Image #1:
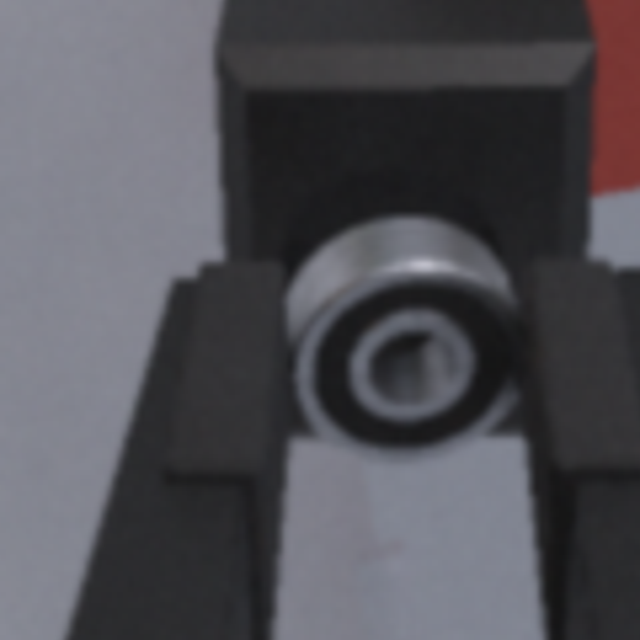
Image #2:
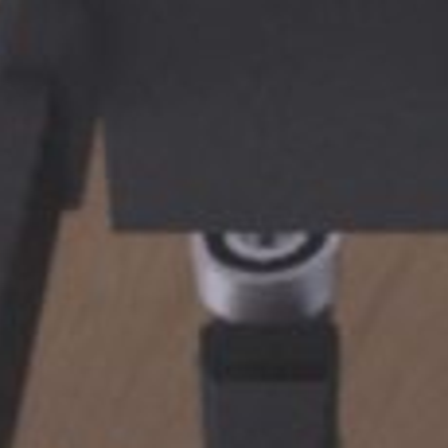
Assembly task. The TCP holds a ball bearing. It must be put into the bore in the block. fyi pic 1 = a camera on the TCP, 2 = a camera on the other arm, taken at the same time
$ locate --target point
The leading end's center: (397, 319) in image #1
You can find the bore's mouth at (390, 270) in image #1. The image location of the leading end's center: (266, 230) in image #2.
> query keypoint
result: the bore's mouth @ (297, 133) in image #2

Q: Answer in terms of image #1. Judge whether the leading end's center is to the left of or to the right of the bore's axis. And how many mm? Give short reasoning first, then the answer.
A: Leading end at (397, 319), bore at (390, 270)
Gap along the axis ≈ 14.2 mm
Pushed straight in, it lands at (397, 231)
Its miss has a component of 6.9 px to the right
Scale that way ≈ 12.98 px/mm
Offset = 6.9 / 12.98 = 0.5 mm
So: right, 0.5 mm
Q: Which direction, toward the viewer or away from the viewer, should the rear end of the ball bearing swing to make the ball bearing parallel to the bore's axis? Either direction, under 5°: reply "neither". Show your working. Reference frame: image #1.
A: Leading end at (397, 319)
10 mm back along its center line: (420, 398)
If it were straight, that would be at (397, 391)
The difference has a component of 8.1 px away from the viewer
At about 12.97 px/mm, that's 8.1 / 12.97 = 0.6 mm
Its rear end leans asin(0.6 / 10) = 3° that way, so its leading end points toward the viewer
So: neither
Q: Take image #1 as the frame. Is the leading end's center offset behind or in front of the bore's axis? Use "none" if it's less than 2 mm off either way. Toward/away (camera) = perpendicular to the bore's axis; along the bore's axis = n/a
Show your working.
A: Image #1: leading end at (397, 319), bore at (390, 270)
Image #2: leading end at (266, 230), bore at (297, 133)
Let g be the gap along the axis, d the offset away from image #1's camera, and s the offset to the right in image #1
s ≈ 0.5 mm
In image #1 it looks 3.5 mm out along the axis: 0.46 g + 0.89 d = 3.5
In image #2 it looks 10.4 mm out along the axis: 0.71 g - 0.01 d + 0.71 s = 10.4
Solving: g = 14.1 mm, d = -3.4 mm
So: in front
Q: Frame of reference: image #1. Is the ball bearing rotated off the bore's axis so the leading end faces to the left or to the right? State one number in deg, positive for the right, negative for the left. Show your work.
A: Leading end at (397, 319)
10 mm back along its center line: (420, 398)
If it were straight, that would be at (397, 391)
The difference has a component of 22.7 px to the right
At about 14.98 px/mm, that's 22.7 / 14.98 = 1.5 mm
Its rear end leans asin(1.5 / 10) = 9° that way, so its leading end points to the left
So: -9
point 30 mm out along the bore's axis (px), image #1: (389, 480)
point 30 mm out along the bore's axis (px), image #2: (296, 320)
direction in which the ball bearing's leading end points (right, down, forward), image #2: [-0.06, -0.89, -0.45]
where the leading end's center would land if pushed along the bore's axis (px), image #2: (265, 137)
